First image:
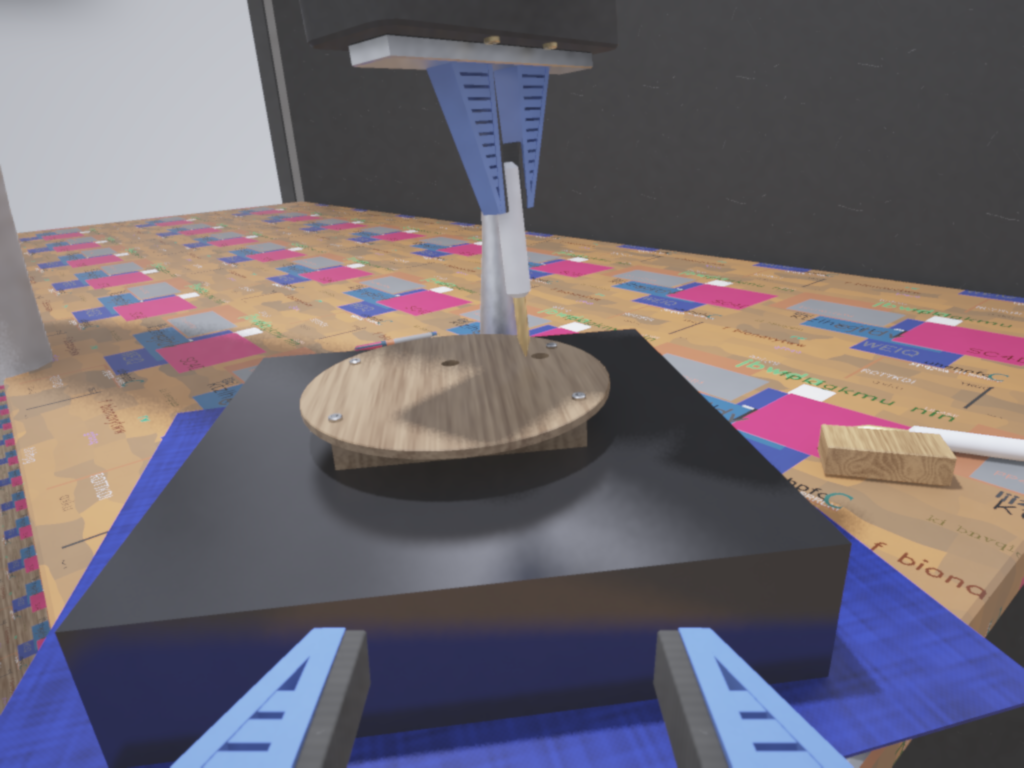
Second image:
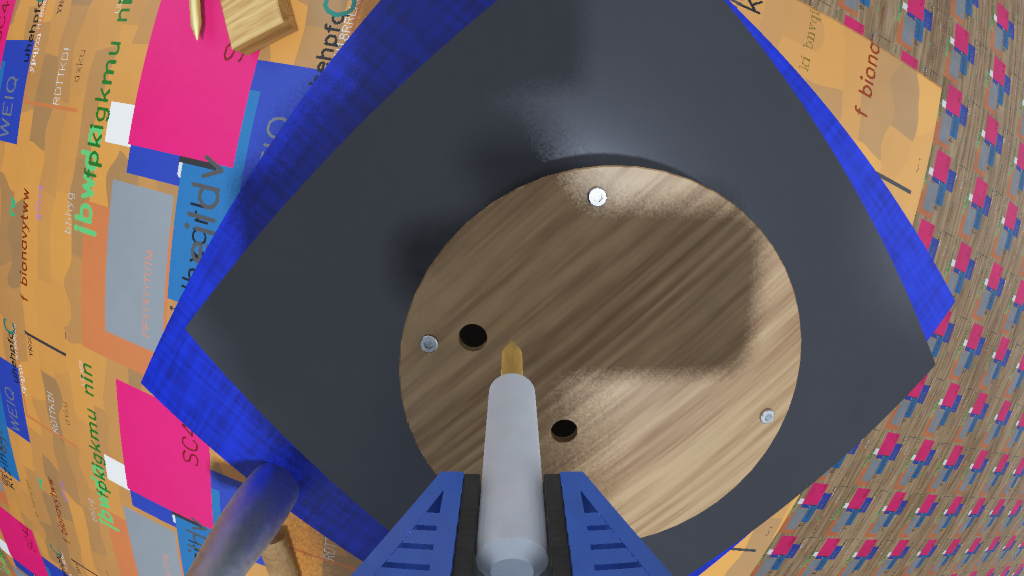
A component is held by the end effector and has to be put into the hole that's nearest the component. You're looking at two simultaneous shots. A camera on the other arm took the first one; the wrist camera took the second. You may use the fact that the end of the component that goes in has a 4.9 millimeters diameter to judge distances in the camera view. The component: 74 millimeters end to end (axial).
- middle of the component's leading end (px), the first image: [525, 356]
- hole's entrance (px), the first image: [540, 355]
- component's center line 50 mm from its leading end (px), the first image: [511, 230]
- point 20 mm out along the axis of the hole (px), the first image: [538, 309]
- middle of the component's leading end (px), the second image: [512, 341]
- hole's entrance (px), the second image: [472, 337]
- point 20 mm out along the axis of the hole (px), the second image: [465, 366]
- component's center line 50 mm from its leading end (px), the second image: [512, 461]
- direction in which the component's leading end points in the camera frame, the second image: [0.00, -0.30, 0.95]
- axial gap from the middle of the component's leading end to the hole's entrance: 3 mm
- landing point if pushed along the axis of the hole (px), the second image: [512, 337]
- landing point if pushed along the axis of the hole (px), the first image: [526, 363]

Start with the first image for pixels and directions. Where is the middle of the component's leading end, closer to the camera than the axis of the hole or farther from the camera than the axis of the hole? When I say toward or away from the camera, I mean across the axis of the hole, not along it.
closer

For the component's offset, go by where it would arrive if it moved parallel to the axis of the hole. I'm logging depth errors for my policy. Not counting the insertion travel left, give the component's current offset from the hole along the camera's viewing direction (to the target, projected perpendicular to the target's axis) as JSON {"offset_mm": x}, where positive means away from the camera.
{"offset_mm": -8}

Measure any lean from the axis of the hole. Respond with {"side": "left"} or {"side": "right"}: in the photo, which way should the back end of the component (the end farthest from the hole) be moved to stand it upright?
{"side": "right"}

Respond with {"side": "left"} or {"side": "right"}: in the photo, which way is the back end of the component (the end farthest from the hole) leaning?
{"side": "left"}

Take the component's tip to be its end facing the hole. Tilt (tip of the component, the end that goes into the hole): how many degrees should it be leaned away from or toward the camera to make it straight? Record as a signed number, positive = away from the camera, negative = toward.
2°

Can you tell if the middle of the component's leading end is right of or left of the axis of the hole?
left

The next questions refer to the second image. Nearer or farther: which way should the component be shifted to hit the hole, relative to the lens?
Farther

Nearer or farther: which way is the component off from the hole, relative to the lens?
Nearer
